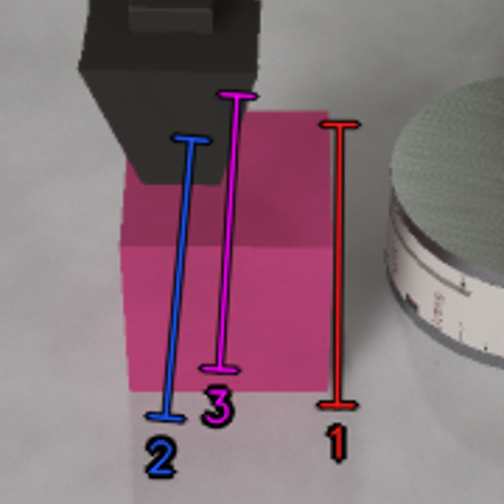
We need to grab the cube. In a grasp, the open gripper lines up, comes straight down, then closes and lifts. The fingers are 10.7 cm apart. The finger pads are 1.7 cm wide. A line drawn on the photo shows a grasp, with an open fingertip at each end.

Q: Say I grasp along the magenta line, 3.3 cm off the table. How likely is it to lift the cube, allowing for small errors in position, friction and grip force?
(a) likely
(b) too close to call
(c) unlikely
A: a
